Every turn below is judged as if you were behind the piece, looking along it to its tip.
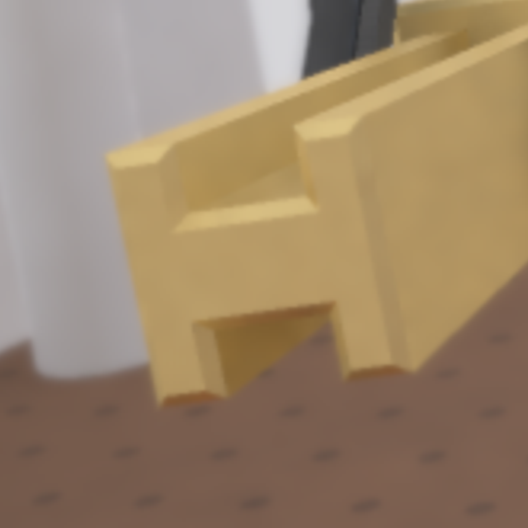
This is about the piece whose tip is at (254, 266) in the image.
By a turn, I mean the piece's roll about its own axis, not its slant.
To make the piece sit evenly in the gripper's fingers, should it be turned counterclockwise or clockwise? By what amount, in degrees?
3° counterclockwise
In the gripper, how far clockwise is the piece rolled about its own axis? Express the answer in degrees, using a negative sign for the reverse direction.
3
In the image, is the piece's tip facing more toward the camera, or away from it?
toward
